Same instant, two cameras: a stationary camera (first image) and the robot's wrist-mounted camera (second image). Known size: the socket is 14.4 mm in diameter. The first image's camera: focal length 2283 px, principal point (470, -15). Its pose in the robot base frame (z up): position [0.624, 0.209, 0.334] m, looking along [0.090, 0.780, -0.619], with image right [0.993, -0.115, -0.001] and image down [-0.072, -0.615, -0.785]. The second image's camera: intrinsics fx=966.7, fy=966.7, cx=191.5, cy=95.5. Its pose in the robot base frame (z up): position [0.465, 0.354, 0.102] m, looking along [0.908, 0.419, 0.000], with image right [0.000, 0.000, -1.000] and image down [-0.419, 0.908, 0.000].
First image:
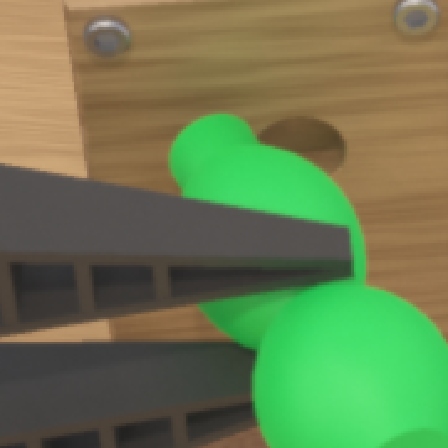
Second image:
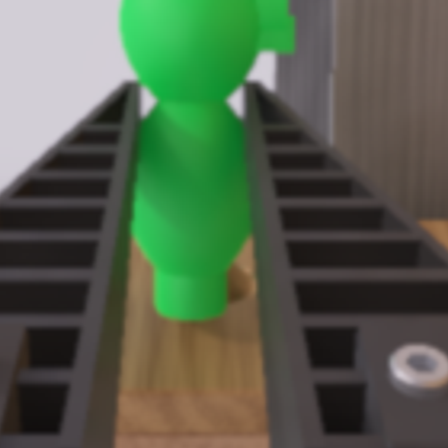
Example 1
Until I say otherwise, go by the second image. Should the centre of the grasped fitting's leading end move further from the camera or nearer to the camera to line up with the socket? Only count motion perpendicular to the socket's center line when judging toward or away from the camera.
further
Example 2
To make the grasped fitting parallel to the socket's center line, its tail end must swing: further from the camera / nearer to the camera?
nearer
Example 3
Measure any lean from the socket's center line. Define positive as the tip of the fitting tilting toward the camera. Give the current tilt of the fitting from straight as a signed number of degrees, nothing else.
20
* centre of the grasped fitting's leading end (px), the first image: (209, 148)
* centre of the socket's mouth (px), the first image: (298, 153)
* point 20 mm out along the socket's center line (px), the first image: (306, 244)
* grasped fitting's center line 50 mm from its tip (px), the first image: (344, 372)
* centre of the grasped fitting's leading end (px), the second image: (191, 309)
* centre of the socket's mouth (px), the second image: (218, 281)
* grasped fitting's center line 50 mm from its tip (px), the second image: (192, 44)
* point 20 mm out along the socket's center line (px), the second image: (219, 196)
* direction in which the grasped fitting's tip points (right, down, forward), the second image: [0.00, 1.00, 0.08]
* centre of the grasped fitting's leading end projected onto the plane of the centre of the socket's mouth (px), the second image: (191, 323)
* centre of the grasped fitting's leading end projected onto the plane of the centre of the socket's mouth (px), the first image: (209, 133)
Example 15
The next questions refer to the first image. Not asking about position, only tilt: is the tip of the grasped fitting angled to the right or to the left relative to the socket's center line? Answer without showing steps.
left
